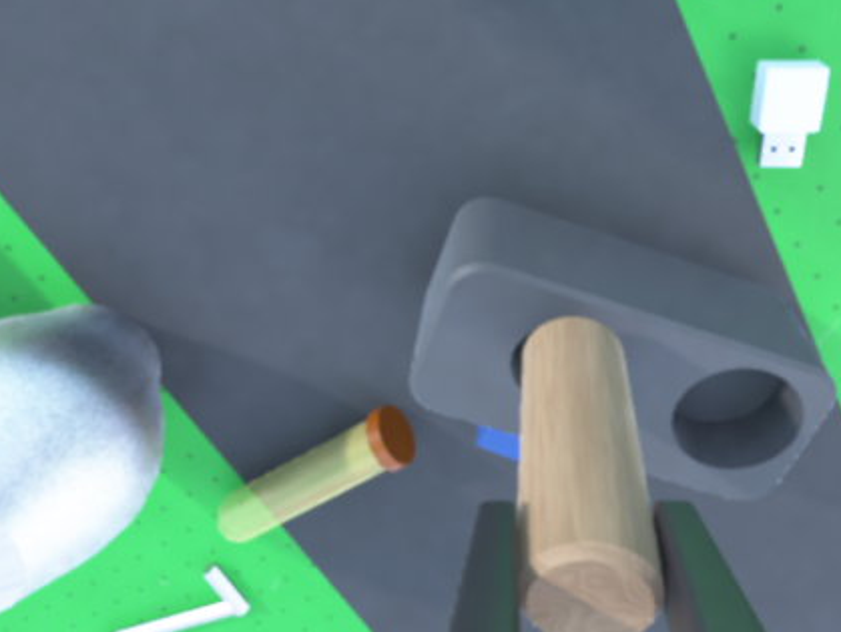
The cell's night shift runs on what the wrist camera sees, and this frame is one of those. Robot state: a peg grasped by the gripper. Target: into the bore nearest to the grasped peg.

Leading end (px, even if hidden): (572, 353)
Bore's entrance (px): (557, 365)
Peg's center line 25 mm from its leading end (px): (577, 424)
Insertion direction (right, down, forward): [0.03, -0.38, 0.92]
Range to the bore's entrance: 20.3 cm
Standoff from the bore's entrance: 7.8 mm
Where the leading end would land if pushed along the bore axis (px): (570, 335)
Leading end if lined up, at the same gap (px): (559, 384)

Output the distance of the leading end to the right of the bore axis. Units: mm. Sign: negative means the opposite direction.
+4.3

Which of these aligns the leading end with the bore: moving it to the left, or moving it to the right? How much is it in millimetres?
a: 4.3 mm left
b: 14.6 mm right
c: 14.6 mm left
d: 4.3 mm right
a

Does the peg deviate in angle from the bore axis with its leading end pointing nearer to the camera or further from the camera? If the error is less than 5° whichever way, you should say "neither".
neither

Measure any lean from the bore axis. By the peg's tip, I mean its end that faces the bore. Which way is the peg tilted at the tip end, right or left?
Right

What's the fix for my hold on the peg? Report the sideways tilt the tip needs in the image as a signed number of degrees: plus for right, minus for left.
-2°

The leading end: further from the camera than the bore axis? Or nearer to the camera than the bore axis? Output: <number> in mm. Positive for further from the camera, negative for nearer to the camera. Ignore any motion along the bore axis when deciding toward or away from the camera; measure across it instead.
-9.9

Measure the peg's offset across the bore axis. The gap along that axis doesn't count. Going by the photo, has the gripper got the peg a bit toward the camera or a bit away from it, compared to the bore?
A bit toward the camera, 9.9 mm.
